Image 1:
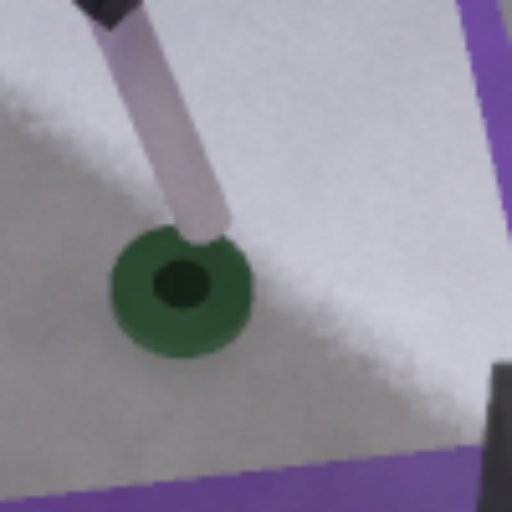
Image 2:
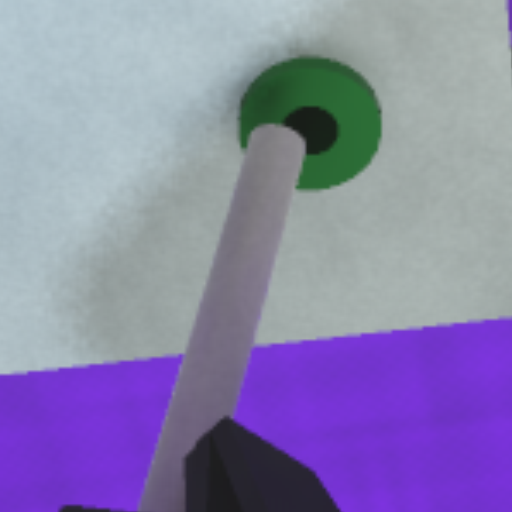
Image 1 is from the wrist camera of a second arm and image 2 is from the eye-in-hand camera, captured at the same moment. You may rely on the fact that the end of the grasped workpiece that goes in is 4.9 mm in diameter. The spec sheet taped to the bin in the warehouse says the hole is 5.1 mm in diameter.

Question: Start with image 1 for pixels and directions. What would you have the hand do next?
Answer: Swing the grasped workpiece's back end 17° to the right and 13° nearer to the camera, pivoting on its tip. Move the grasped workpiece 2.1 mm to the left and 2.8 mm nearer to the camera. Then slide it straight in.
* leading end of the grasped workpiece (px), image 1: [205, 223]
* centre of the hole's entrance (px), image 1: [182, 284]
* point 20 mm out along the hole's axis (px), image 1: [180, 153]
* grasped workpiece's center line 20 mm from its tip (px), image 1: [134, 56]
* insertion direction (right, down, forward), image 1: [0.04, 0.61, 0.79]
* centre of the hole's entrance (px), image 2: [309, 130]
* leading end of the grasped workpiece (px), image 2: [277, 143]
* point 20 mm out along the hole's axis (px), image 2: [313, 266]
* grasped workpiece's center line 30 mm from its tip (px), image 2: [189, 451]
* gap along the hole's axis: 5.4 mm
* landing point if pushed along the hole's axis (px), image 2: [277, 110]
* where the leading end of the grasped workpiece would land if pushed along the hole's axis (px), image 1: [205, 257]

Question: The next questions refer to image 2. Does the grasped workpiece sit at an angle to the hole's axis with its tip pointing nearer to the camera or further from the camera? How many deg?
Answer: nearer, 17°

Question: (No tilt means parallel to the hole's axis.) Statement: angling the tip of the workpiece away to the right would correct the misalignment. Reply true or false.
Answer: false
